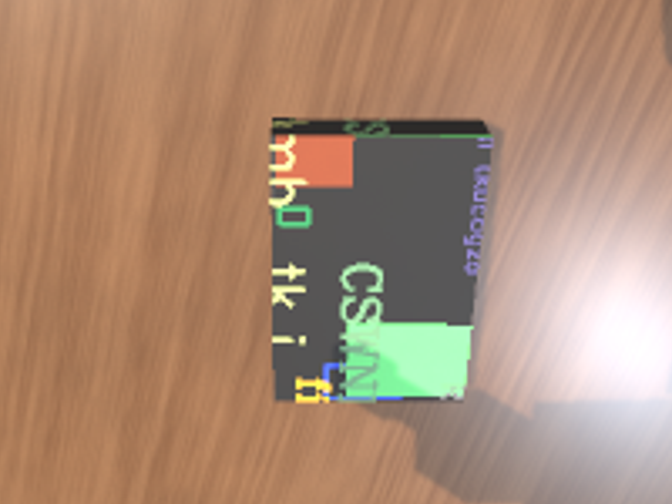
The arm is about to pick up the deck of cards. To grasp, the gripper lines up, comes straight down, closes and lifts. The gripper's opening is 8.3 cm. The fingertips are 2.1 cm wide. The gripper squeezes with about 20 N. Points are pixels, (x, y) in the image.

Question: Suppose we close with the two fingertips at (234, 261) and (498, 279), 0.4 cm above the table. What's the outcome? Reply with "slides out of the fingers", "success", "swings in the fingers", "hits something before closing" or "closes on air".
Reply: success
